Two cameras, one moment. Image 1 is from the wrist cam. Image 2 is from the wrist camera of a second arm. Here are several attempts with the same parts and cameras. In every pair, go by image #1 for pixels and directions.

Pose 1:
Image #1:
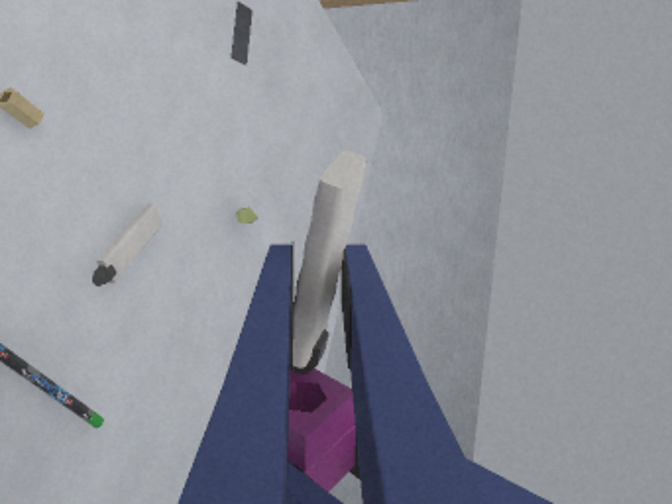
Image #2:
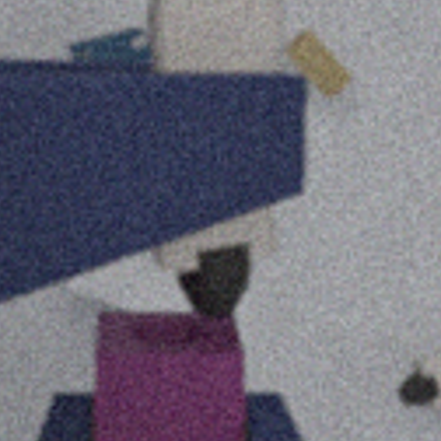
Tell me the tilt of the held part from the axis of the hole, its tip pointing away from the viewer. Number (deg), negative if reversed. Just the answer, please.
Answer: 10
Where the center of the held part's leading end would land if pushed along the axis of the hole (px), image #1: [299, 369]

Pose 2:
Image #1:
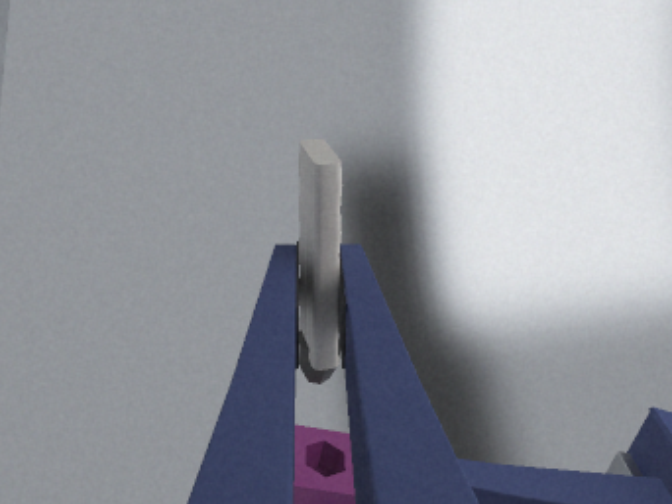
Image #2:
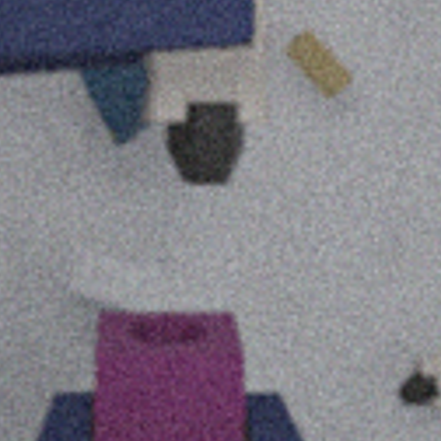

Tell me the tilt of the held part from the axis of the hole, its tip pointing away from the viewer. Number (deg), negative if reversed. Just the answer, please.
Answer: 2
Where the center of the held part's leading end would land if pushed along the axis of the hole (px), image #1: [302, 438]

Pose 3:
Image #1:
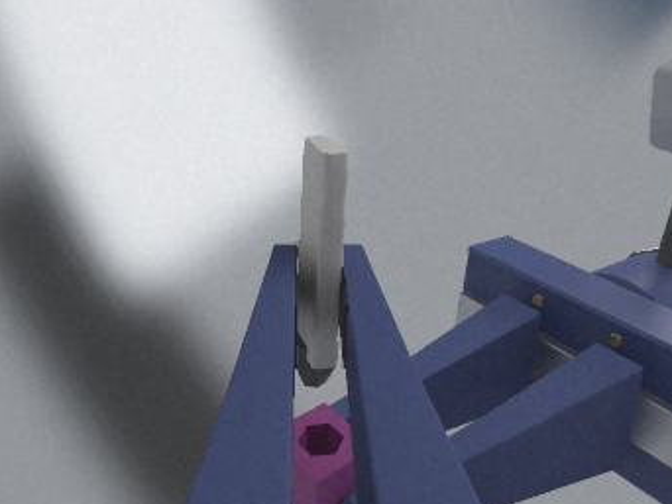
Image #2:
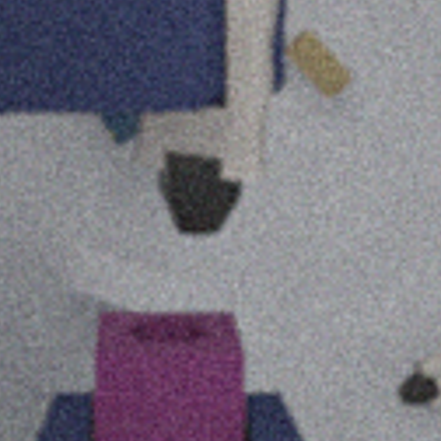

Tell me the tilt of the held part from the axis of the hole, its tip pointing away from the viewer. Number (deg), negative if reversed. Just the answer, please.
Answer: -5
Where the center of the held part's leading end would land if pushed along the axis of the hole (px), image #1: [312, 429]

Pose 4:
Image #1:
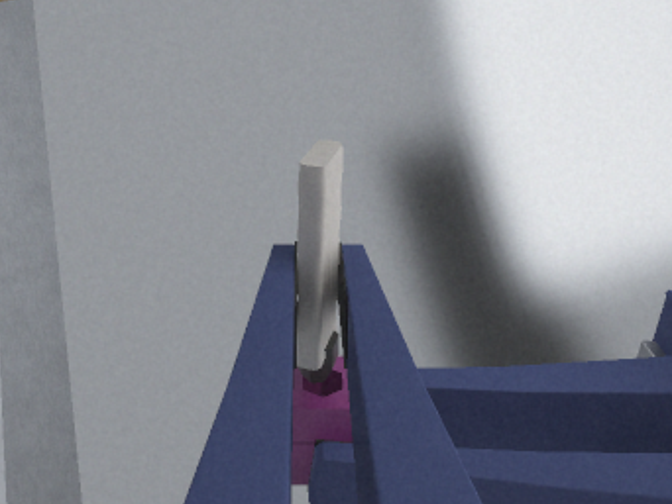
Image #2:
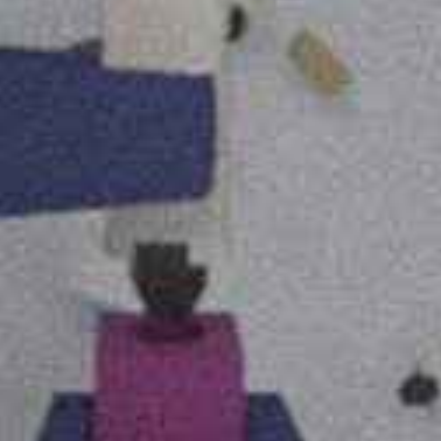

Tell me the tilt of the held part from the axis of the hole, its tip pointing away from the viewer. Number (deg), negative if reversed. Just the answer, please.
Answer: 1
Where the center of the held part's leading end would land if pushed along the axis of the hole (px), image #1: [315, 380]

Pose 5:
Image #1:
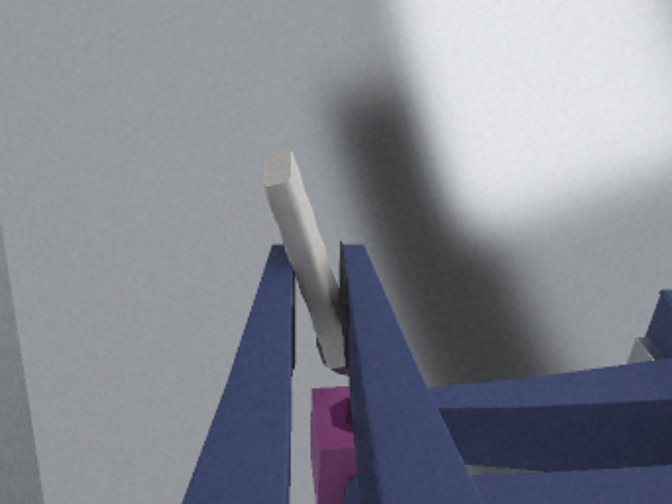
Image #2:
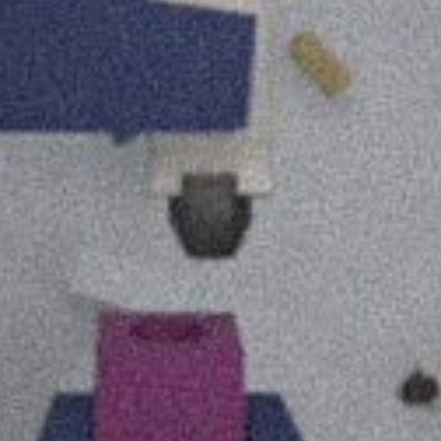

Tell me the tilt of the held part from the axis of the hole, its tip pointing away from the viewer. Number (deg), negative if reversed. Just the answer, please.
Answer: 4
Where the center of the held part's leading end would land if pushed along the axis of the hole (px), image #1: [345, 397]

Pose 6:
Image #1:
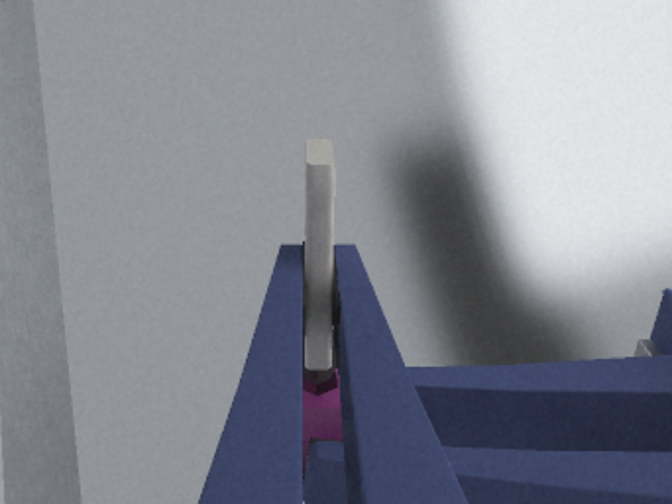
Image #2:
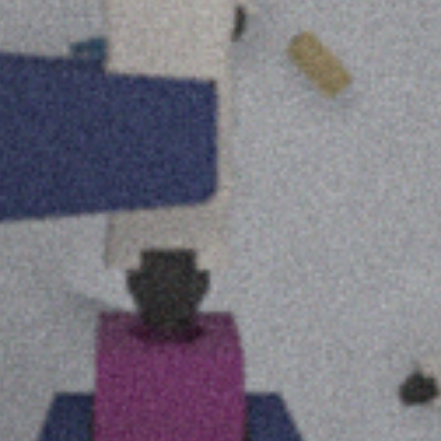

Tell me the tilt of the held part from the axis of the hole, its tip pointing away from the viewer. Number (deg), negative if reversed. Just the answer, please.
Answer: 0
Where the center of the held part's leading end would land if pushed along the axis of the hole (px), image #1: [317, 379]
